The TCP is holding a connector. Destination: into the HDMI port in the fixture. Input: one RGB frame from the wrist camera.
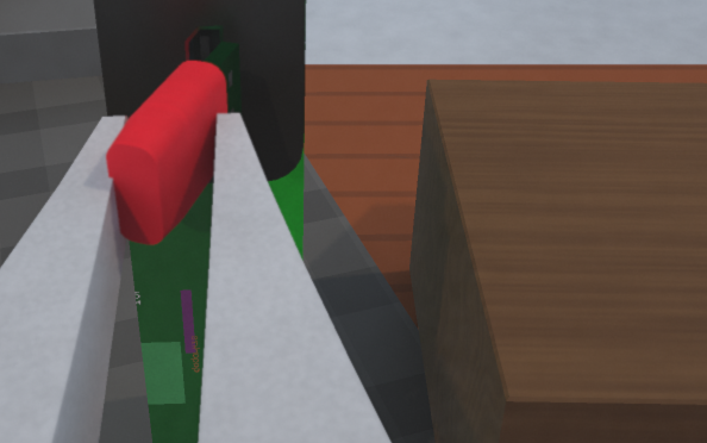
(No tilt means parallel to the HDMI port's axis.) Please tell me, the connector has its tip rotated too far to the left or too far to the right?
Too far to the right.
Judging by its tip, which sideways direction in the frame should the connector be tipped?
Left
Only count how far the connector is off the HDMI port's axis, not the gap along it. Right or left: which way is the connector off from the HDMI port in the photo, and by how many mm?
Right, 3.4 mm
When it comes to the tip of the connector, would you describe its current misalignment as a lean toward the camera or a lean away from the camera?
Toward
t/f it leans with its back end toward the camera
false
